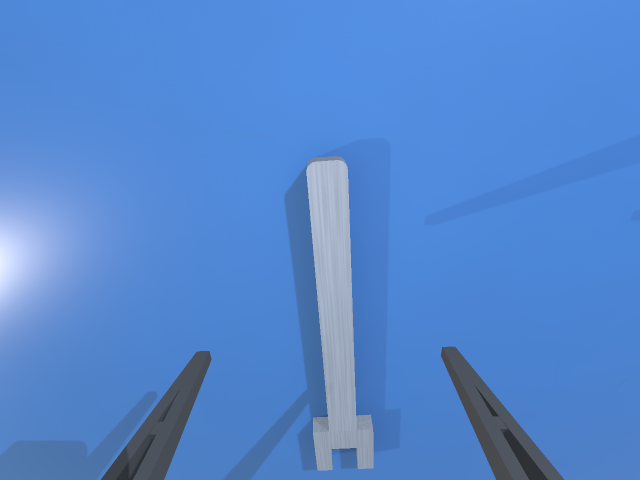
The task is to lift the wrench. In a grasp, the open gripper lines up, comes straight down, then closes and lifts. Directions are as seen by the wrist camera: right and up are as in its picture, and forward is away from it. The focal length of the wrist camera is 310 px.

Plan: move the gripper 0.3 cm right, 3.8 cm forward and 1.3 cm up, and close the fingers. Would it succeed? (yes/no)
yes

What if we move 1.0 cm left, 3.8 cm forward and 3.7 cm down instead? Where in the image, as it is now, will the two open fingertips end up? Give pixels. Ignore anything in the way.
(217, 402) and (388, 399)

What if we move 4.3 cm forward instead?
(241, 322) and (407, 319)
